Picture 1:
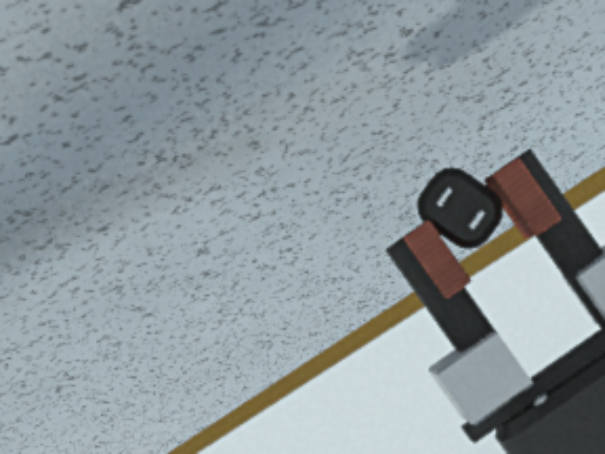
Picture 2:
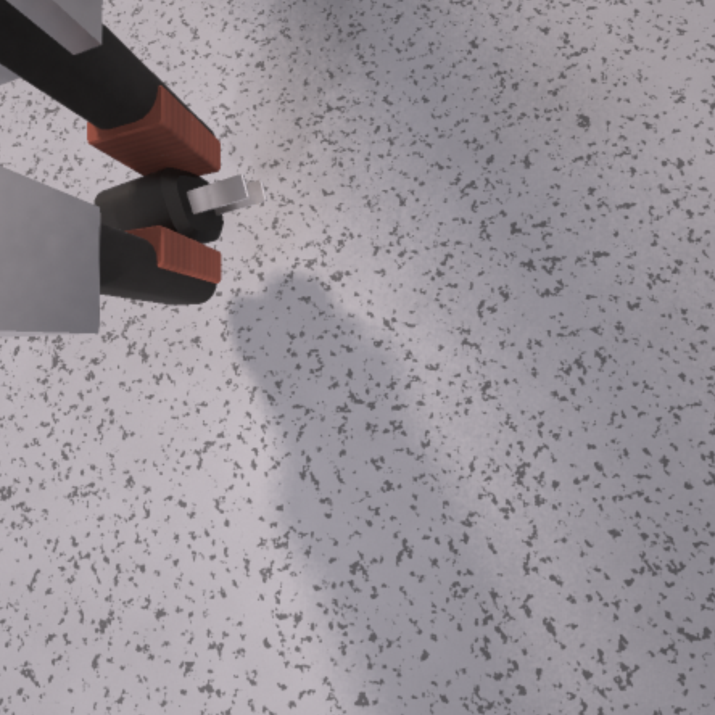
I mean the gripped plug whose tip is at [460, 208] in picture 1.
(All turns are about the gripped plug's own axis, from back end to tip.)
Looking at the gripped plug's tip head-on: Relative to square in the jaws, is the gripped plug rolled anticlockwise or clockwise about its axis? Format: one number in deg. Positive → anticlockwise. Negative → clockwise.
19
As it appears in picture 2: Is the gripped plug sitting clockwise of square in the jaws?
no
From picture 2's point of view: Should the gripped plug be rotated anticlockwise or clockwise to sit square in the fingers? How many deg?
19 degrees clockwise
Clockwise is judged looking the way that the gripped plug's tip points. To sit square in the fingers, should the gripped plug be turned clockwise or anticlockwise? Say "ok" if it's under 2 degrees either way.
anticlockwise
